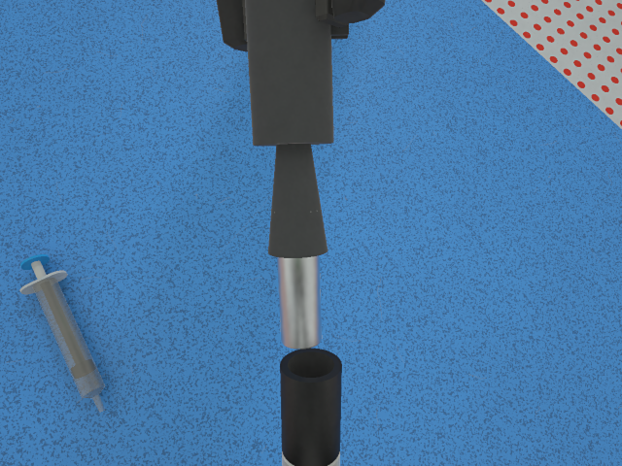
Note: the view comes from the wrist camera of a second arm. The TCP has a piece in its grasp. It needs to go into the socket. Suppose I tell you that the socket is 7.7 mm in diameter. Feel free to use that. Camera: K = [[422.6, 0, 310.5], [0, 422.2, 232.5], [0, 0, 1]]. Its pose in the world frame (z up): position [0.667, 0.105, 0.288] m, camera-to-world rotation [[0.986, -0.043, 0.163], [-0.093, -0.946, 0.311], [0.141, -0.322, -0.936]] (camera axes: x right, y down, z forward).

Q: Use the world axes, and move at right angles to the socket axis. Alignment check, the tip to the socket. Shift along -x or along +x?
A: +x

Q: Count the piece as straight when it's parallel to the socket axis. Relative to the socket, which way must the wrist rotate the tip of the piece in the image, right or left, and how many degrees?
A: Left, 2 degrees

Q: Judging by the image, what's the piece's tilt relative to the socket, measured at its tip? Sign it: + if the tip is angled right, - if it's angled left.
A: 2°

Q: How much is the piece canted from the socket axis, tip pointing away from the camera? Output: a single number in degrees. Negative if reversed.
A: -5

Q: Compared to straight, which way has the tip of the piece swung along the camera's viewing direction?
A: Toward the camera

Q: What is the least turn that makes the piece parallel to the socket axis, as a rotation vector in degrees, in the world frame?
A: [5, 1, -1]

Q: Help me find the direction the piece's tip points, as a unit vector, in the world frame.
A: [0.02, -0.88, -0.47]

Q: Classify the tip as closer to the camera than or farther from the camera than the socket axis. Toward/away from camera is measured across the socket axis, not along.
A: Farther

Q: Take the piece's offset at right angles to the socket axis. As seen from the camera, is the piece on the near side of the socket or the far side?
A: far

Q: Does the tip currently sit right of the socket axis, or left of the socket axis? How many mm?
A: Left, 2 mm

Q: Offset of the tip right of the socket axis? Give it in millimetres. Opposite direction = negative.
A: -2

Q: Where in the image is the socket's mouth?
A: [311, 364]

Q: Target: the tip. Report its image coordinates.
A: [301, 340]

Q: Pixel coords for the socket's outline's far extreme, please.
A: [310, 351]

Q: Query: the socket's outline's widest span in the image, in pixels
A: 47 px

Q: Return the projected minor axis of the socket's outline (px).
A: 26 px

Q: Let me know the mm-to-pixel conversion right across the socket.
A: 6.1

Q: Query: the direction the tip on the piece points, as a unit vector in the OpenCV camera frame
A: [0.03, 0.98, 0.17]

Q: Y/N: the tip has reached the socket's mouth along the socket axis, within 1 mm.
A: No

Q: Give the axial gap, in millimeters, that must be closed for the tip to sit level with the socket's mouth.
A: 4 mm

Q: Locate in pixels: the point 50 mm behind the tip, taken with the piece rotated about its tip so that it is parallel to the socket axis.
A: [299, 9]

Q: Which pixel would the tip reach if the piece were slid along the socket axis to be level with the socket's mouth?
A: [301, 359]

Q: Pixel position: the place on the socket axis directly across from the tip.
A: [311, 344]
